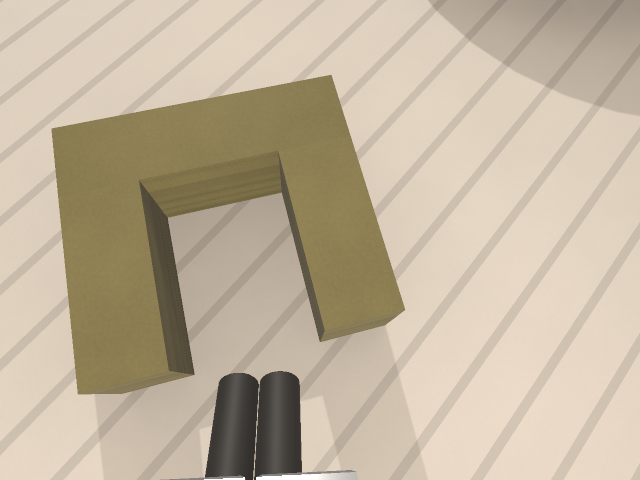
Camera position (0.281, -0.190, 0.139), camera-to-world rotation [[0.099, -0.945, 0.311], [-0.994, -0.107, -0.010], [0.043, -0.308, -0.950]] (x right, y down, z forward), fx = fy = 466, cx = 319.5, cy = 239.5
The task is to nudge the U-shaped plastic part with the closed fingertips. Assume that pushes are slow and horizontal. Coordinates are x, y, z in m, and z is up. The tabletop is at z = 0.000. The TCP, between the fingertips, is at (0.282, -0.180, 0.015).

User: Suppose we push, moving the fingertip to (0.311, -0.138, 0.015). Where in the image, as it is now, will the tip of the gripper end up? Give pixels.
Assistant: (120, 257)

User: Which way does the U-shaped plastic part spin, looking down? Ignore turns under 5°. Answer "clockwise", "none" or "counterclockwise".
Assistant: clockwise

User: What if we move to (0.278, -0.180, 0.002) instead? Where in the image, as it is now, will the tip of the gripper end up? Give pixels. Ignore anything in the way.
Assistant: (260, 401)
